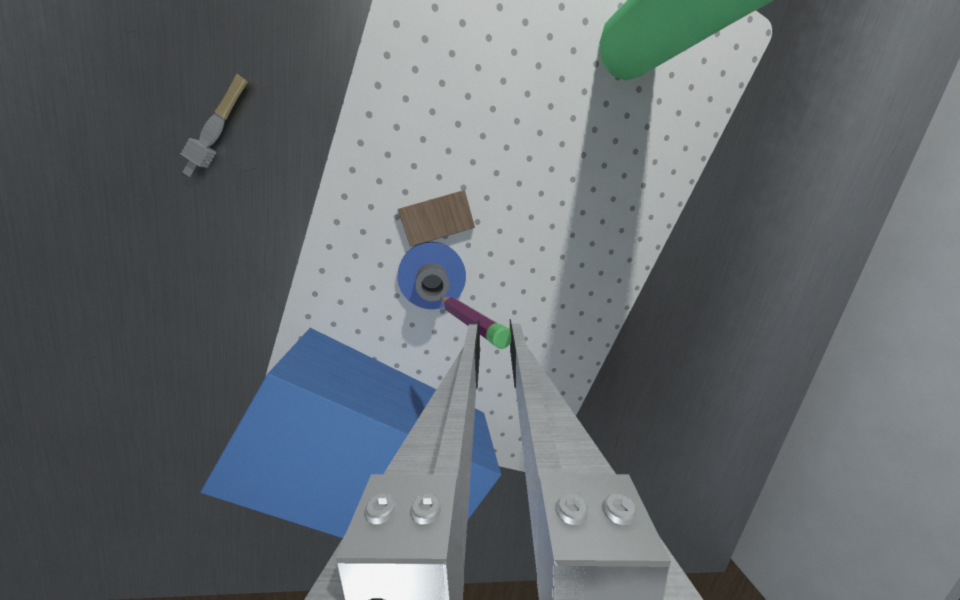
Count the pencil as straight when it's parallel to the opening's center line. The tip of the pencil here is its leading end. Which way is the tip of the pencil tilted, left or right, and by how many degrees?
Left, 17 degrees
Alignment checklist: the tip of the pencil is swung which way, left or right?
left
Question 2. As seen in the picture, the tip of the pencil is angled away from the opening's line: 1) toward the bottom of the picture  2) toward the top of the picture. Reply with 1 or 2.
1
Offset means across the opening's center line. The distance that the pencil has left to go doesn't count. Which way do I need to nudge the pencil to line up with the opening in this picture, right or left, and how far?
Left, 5.1 mm
